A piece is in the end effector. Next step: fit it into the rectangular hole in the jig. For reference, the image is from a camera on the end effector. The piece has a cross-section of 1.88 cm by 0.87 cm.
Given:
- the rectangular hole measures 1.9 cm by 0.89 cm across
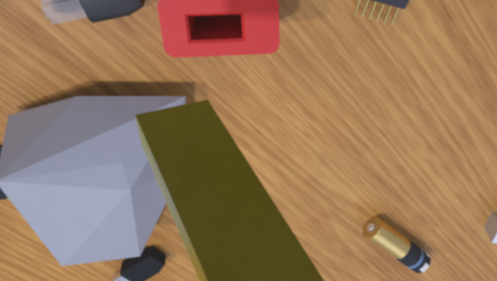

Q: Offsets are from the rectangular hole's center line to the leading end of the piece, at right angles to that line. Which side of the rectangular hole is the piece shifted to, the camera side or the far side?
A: The far side, 4 mm.

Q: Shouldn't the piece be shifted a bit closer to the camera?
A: Yes

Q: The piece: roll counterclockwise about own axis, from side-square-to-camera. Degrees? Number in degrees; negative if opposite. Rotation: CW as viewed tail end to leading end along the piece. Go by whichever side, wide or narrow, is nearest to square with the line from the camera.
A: -16

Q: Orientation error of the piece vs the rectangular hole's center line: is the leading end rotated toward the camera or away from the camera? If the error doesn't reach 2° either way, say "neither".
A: neither

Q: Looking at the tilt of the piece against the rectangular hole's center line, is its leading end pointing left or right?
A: left

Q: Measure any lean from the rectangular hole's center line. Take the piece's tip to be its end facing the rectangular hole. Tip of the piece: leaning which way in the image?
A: Left

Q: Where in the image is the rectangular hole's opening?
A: (215, 28)

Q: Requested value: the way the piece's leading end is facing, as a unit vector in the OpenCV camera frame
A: [-0.43, -0.60, 0.67]

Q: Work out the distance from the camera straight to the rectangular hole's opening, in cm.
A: 20.8 cm

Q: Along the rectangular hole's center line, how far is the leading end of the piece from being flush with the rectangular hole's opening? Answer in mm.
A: 69 mm

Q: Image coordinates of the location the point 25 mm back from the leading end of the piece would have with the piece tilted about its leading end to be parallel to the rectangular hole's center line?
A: (165, 173)

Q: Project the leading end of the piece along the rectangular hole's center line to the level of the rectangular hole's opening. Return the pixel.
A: (190, 33)

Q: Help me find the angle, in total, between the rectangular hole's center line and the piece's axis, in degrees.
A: 20
